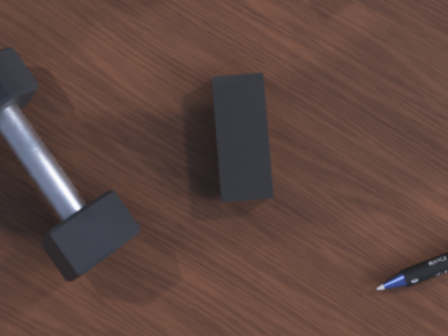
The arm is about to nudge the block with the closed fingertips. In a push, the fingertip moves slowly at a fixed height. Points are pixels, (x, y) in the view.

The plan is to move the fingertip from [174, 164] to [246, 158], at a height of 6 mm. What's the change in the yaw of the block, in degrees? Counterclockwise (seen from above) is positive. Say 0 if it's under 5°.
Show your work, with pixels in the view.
In the view, it goes mostly right.
The center of mass is at [242, 137].
The push's line passes below the center of mass.
Pushing right, below the center of mass, turns it counterclockwise.
Answer: 26
